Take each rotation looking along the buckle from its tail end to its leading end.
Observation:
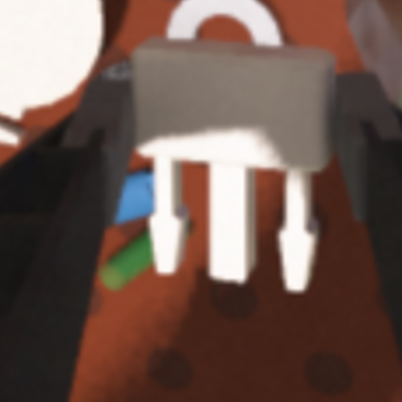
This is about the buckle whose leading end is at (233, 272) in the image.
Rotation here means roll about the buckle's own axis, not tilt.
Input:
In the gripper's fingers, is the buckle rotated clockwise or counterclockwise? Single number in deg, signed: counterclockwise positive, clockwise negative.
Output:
-16
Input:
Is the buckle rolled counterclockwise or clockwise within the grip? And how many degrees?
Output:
16° clockwise
